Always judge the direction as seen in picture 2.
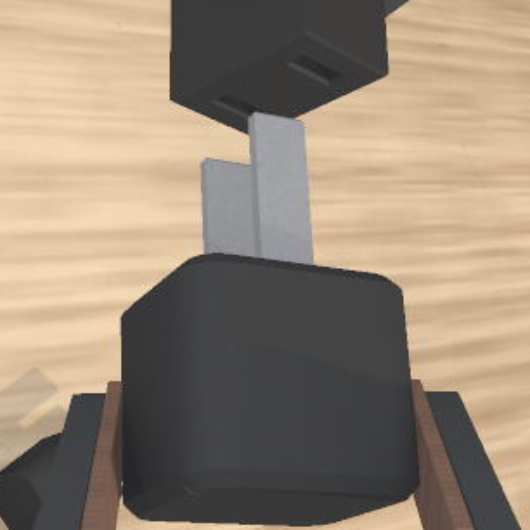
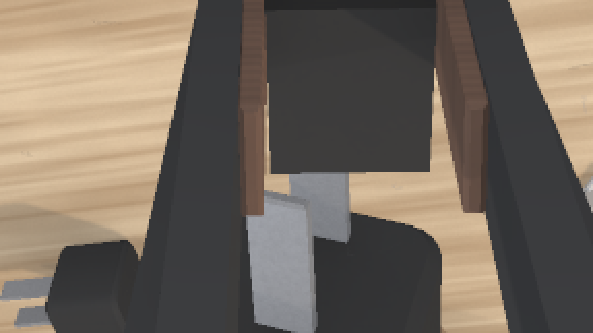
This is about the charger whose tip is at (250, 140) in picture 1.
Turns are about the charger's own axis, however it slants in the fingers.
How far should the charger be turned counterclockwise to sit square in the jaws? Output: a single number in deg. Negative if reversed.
-26
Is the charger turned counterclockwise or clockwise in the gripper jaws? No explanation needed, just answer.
Counterclockwise
